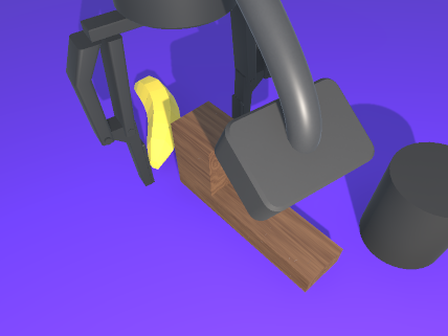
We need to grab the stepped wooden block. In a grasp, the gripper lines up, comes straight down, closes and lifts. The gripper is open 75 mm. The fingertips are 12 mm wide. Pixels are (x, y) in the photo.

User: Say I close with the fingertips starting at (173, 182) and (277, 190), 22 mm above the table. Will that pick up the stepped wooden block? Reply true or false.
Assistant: false
